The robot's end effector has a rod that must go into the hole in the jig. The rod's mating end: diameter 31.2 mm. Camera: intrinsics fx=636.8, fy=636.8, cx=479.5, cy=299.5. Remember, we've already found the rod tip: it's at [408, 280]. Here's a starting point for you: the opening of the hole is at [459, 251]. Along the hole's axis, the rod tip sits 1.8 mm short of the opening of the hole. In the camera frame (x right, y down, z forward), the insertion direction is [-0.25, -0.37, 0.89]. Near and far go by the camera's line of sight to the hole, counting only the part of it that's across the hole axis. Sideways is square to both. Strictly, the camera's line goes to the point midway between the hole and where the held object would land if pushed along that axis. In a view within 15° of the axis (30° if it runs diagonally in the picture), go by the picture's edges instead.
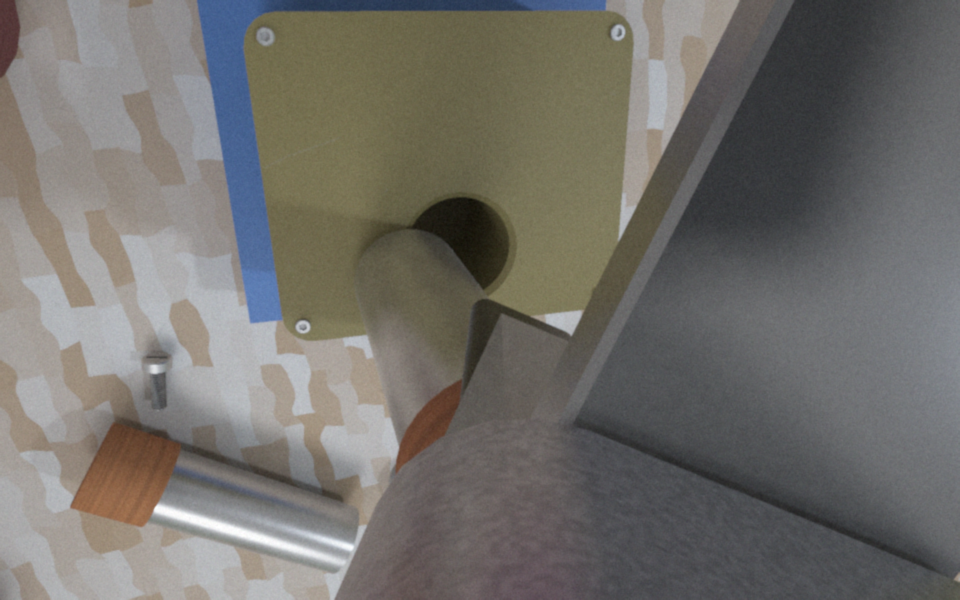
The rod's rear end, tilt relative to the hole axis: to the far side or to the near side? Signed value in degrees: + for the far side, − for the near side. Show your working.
Tip at [408, 280]
50 mm back along its center line: [449, 361]
If it were straight, that would be at [441, 359]
The difference has a component of 5.4 px to the far side
At about 3.94 px/mm, that's 5.4 / 3.94 = 1.4 mm
Its rear end leans asin(1.4 / 50) = 2° that way, so its tip points to the near side
Final answer: +2

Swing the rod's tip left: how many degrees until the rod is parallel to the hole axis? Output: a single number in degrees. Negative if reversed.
-1

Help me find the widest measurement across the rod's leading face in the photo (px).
107

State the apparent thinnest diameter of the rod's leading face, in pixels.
98

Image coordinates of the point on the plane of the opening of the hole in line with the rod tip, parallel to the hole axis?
[407, 278]
